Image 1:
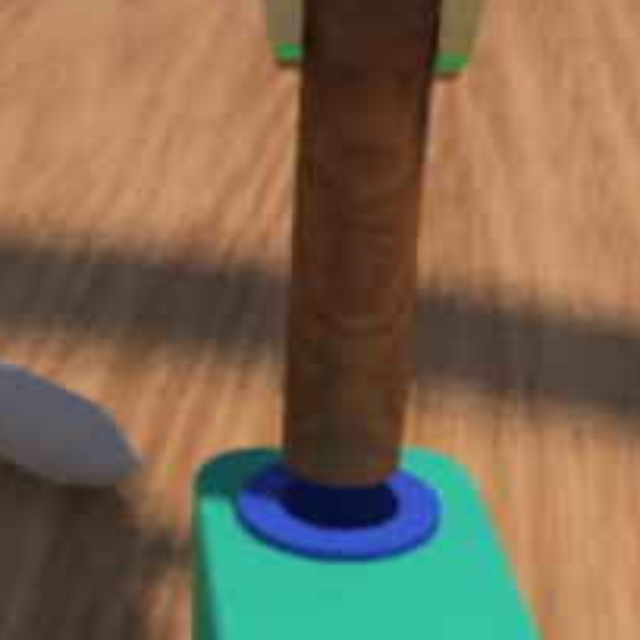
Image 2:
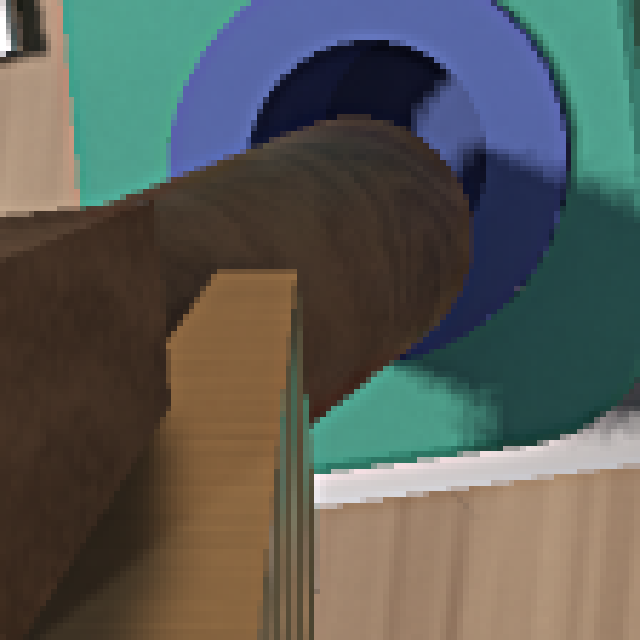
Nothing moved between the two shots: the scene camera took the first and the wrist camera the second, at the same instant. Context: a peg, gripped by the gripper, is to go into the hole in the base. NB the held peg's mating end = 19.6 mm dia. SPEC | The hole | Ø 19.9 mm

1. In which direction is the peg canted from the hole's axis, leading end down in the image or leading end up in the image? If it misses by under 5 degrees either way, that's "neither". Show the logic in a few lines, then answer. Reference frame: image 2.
Leading end at [352, 239]
50 mm back along its center line: [147, 355]
If it were straight, that would be at [156, 333]
The difference has a component of 21.9 px down in the image
At about 16.31 px/mm, that's 21.9 / 16.31 = 1.3 mm
Its tail end leans asin(1.3 / 50) = 1° that way, so its leading end points up in the image
Answer: neither

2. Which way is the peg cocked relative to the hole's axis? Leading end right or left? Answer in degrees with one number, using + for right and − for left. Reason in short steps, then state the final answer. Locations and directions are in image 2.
Leading end at [352, 239]
50 mm back along its center line: [147, 355]
If it were straight, that would be at [156, 333]
The difference has a component of 7.8 px left
At about 15.94 px/mm, that's 7.8 / 15.94 = 0.5 mm
Its tail end leans asin(0.5 / 50) = 1° that way, so its leading end points right
Answer: 1

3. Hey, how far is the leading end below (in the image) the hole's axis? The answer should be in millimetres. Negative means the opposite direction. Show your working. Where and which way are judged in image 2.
Leading end at [352, 239], hole at [366, 161]
Gap along the axis ≈ 4.6 mm
Pushed straight in, it lands at [365, 233]
Its miss has a component of 72.1 px down in the image
Scale that way ≈ 12.29 px/mm
Offset = 72.1 / 12.29 = 5.9 mm
Answer: 5.9
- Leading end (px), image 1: [340, 460]
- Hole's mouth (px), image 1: [339, 501]
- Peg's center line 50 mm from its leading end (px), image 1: [360, 160]
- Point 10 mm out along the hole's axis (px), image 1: [342, 446]
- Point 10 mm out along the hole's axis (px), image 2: [336, 172]
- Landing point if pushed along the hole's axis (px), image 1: [339, 484]

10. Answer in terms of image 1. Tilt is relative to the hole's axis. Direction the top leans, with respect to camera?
Away from the camera.
